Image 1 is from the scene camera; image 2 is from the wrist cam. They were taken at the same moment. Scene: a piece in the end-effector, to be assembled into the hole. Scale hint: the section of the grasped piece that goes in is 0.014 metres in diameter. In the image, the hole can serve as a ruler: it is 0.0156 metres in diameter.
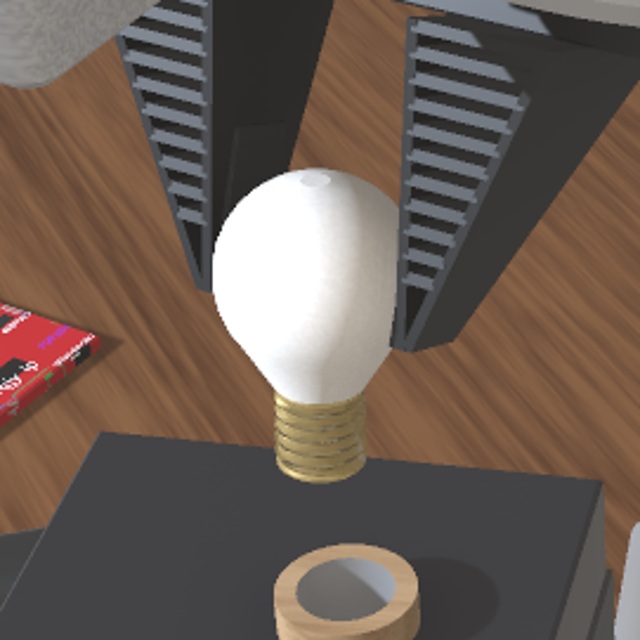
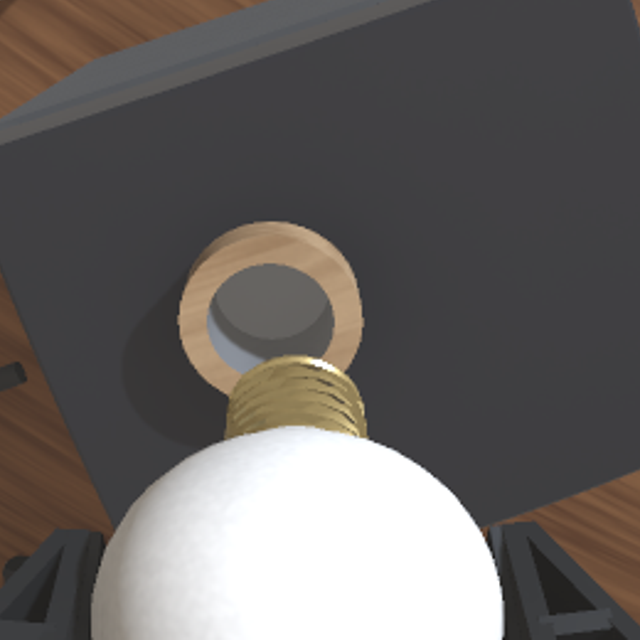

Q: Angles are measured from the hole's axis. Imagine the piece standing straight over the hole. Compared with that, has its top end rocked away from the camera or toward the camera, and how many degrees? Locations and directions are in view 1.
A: Away from the camera, 4.3 degrees.

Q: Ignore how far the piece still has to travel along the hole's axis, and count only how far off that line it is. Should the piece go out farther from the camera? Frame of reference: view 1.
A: No

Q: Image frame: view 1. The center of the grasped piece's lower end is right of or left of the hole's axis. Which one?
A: left

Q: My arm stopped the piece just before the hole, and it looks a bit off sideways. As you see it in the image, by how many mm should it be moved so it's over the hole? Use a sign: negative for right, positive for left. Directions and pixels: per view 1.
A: -2 mm

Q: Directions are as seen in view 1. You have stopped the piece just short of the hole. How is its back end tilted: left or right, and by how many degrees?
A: Right, 3.5°

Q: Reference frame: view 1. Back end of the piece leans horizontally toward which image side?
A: Right

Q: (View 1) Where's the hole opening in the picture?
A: x=345, y=589

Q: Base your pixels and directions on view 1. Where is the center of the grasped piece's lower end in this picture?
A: x=321, y=460

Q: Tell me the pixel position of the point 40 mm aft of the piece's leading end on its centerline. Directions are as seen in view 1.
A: x=316, y=223

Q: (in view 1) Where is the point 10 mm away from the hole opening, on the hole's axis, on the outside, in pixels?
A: x=341, y=538

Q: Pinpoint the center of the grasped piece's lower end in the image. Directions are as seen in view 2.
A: x=295, y=410

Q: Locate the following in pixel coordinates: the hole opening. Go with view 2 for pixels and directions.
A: x=270, y=323

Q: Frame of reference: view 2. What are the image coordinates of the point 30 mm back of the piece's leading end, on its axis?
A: x=297, y=606

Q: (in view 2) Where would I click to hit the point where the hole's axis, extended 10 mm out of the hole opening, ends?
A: x=269, y=354

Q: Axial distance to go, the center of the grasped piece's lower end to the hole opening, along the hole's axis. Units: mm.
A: 23 mm

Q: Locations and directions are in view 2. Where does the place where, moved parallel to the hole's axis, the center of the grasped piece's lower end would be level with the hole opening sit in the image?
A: x=293, y=327

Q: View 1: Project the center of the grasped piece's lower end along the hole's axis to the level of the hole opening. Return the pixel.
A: x=332, y=581

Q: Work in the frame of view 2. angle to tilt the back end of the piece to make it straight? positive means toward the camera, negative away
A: +5.5°

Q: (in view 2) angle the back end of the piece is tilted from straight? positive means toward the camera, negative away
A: -5.5°
